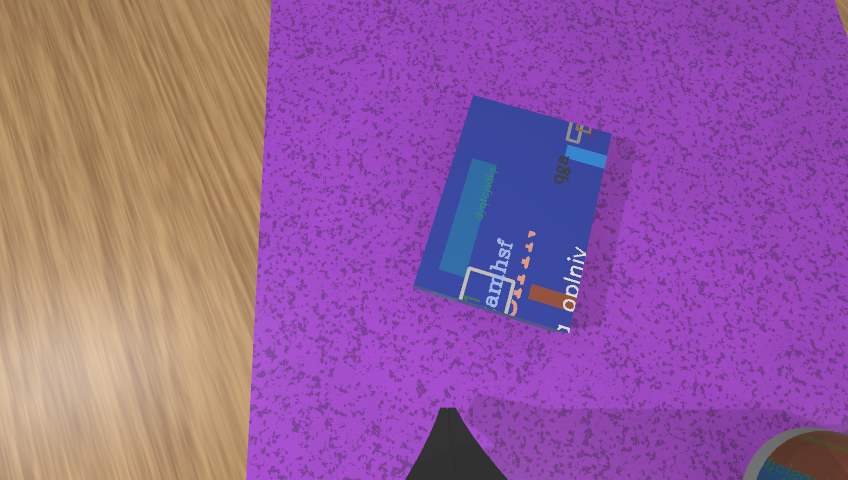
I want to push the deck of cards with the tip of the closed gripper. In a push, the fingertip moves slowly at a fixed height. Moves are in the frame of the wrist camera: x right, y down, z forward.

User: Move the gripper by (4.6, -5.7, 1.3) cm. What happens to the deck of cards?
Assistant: It slides, and turns counterclockwise by about 25° (seen from above).

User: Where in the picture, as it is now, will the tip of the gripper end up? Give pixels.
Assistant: (561, 257)

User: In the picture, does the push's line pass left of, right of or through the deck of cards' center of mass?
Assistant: Right of it
